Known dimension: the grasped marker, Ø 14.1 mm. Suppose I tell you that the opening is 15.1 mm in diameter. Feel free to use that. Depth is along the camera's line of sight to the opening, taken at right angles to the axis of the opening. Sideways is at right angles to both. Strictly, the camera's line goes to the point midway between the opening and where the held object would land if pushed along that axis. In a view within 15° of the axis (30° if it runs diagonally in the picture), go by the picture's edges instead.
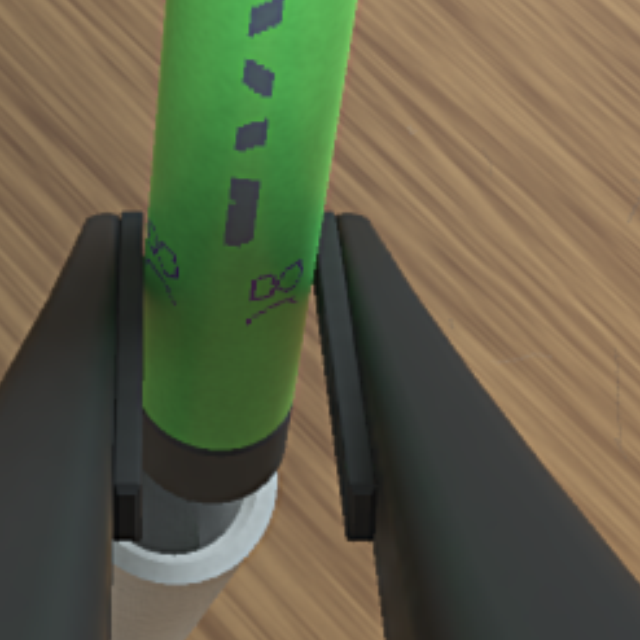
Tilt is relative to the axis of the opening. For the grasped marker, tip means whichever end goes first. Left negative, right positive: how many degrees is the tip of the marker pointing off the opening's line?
14°

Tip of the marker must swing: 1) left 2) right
1

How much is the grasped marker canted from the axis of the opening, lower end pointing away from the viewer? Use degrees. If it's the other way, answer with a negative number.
-10

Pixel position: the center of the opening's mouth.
(170, 467)

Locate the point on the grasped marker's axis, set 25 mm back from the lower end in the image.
(229, 256)

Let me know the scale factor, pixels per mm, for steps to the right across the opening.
10.8

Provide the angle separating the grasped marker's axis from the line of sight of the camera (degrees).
35

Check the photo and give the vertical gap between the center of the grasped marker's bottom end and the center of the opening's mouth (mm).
11.4

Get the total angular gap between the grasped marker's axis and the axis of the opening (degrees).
17

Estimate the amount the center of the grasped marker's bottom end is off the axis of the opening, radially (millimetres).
1.6
